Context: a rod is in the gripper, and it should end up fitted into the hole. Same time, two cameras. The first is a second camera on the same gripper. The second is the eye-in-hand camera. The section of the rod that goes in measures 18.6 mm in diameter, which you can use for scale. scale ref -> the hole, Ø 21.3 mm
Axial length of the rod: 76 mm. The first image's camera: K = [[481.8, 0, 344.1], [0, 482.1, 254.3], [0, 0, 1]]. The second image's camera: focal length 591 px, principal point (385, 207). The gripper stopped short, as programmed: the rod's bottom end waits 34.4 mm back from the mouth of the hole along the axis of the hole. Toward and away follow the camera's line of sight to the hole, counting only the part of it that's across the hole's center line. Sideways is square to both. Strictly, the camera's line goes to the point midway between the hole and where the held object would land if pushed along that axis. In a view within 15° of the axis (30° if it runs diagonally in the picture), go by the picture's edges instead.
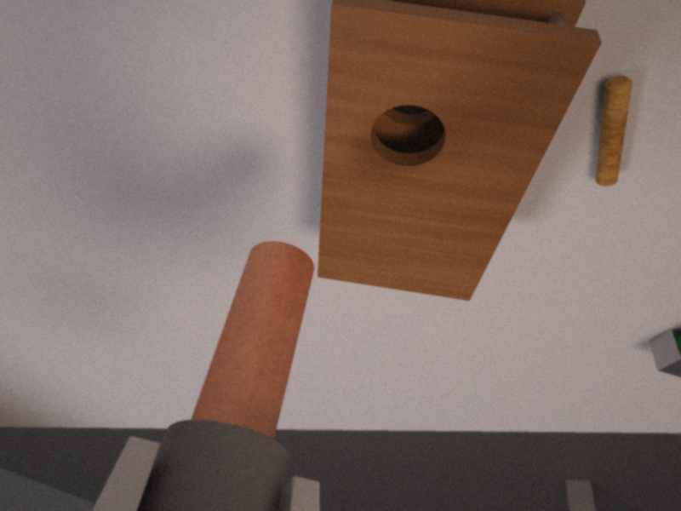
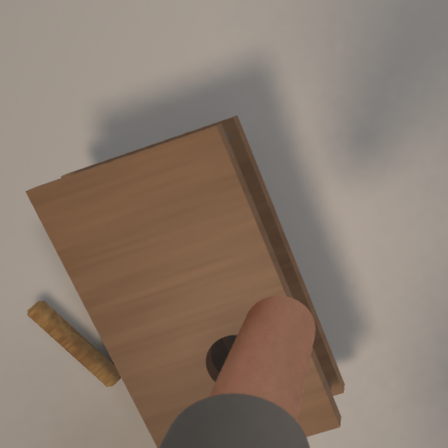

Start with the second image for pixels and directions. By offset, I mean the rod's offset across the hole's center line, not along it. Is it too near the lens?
Yes
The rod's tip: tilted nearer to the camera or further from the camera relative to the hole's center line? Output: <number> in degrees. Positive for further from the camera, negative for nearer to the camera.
0
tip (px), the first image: (281, 263)
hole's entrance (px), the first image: (407, 137)
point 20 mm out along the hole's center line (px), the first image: (403, 185)
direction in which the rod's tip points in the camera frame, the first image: [0.15, -0.77, 0.62]
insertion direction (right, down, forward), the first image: [0.14, -0.77, 0.62]
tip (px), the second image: (279, 328)
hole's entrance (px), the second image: (237, 363)
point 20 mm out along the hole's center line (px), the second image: (222, 398)
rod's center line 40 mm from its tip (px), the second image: (248, 423)
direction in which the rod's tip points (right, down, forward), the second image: [-0.02, -0.27, 0.96]
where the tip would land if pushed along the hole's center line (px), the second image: (297, 277)
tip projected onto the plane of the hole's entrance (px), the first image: (304, 179)
